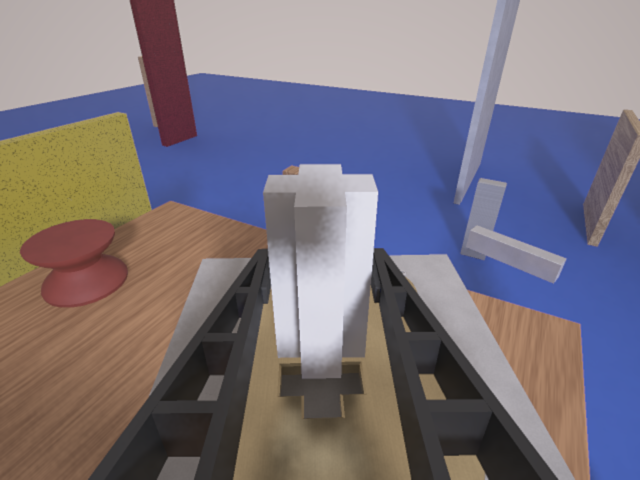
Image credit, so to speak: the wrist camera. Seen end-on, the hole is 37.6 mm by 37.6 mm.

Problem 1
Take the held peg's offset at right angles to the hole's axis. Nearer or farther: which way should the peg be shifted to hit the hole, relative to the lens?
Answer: Nearer
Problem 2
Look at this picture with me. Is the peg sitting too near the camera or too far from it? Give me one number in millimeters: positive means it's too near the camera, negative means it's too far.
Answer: -5 mm
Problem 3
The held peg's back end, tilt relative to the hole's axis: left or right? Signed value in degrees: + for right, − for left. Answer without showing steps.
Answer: -0.6
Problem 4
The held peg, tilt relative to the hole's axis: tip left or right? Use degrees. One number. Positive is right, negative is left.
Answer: 0.6
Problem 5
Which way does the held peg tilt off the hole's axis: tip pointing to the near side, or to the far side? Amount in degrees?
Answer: near side, 1.5°
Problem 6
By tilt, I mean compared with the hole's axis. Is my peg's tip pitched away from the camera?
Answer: No.
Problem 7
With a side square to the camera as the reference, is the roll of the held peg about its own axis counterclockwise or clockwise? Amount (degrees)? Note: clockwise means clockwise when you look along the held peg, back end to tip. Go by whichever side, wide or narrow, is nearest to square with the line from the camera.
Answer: 0.0°
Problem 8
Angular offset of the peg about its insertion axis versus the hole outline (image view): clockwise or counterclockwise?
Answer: clockwise
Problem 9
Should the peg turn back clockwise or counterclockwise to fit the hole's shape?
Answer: counterclockwise
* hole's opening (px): x=321, y=378
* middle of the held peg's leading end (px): x=321, y=343
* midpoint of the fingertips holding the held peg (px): x=320, y=255
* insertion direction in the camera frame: [0.00, 0.85, 0.53]
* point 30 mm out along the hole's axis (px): x=321, y=331
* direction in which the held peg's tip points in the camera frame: [0.01, 0.86, 0.51]
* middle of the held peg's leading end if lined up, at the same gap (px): x=321, y=352
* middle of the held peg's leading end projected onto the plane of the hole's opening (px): x=321, y=369
